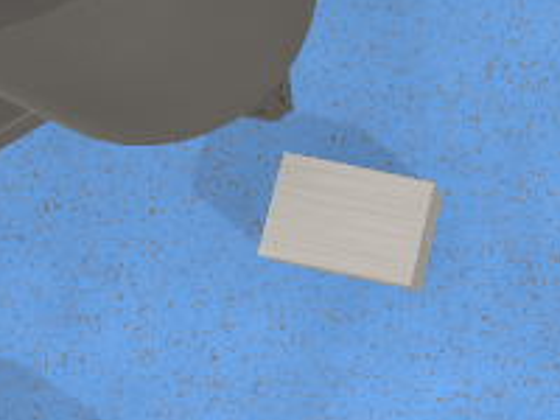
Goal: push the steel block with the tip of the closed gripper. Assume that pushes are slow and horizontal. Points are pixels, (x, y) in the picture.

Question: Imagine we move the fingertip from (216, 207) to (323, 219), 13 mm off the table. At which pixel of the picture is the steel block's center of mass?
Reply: (354, 224)

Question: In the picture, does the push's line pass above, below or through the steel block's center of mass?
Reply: Through it

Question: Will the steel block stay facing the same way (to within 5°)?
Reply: Yes.
